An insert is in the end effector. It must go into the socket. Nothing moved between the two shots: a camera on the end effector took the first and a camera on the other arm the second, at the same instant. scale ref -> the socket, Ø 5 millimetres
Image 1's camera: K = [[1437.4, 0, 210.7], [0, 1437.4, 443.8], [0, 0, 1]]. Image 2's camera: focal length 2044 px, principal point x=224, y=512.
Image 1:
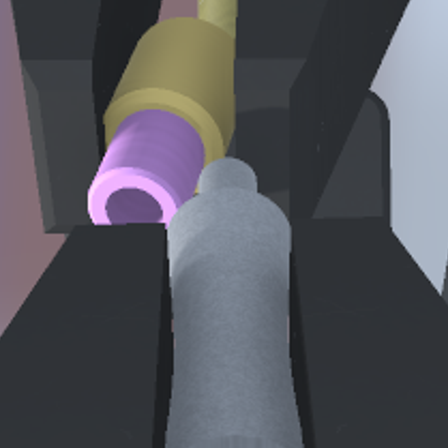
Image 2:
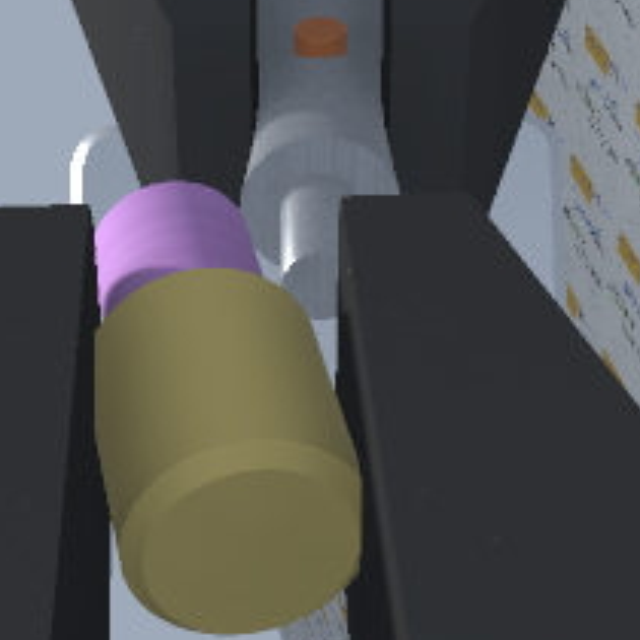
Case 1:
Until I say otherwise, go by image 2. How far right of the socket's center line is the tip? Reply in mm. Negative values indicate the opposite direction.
7.0
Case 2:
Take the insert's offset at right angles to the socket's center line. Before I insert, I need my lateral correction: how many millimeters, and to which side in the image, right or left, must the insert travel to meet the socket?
7.0 mm, left
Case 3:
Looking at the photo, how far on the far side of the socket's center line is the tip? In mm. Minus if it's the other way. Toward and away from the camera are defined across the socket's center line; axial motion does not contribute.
7.6
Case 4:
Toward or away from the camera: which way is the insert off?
Away from the camera
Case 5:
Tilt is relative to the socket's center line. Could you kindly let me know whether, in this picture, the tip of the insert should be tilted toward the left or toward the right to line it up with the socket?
The tip should be tilted toward the right.
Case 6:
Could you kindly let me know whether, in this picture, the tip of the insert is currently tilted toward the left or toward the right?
The tip is tilted toward the left.
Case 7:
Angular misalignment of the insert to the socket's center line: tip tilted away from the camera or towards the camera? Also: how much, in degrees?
5° towards
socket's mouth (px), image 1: x=134, y=212
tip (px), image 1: x=227, y=182
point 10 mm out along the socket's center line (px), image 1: x=104, y=285
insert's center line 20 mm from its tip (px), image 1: x=231, y=337
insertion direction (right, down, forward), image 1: [0.19, -0.69, 0.70]
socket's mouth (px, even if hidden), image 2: x=169, y=246
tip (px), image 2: x=320, y=286
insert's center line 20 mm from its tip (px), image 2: x=320, y=114
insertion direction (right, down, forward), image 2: [0.17, 0.65, -0.74]
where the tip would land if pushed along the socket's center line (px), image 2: x=331, y=316
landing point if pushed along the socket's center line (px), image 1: x=234, y=162
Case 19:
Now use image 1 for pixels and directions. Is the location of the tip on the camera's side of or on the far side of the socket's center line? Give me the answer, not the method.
camera's side
